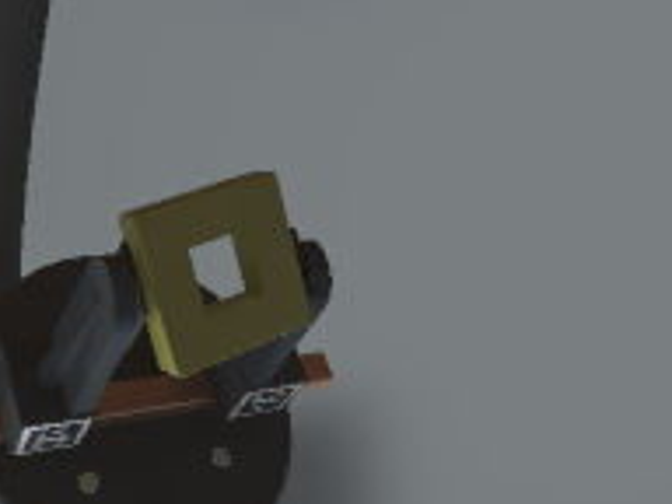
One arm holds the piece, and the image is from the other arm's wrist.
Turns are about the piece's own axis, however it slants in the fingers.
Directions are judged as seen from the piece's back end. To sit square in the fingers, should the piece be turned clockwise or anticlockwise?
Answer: anticlockwise

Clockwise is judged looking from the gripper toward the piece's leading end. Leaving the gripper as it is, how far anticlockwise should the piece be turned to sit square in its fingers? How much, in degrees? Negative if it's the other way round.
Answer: 13
